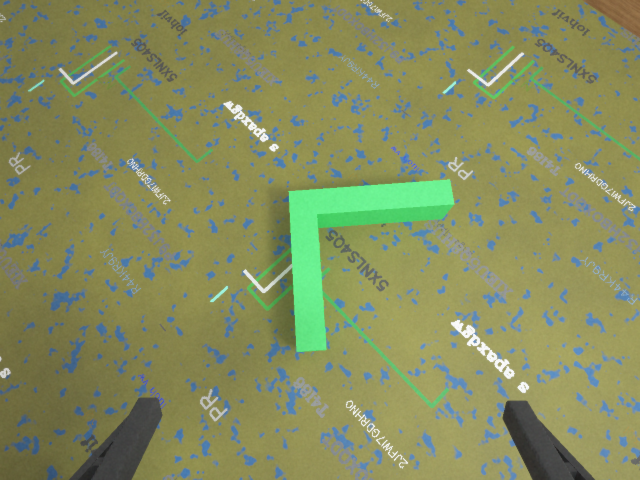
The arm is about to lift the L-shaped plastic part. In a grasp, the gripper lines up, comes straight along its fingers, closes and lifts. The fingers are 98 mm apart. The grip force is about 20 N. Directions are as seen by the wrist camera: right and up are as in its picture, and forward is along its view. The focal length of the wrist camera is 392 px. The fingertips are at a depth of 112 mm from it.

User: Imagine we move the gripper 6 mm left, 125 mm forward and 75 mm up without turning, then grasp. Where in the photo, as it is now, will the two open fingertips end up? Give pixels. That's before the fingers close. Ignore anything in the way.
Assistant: (234, 196) and (396, 195)

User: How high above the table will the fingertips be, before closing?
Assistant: 25 mm

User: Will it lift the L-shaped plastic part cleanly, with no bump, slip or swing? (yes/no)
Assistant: no
